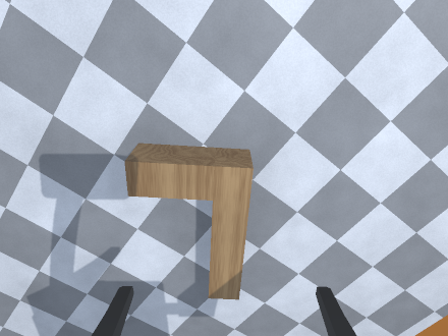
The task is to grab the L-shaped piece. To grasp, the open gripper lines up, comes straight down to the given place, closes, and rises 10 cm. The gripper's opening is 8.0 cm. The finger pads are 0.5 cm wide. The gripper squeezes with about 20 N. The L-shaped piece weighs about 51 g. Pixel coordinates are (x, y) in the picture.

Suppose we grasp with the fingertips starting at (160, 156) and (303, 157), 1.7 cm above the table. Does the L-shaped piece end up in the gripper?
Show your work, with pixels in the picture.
Way in: a finger hits the L-shaped piece at (156, 168).
Answer: No
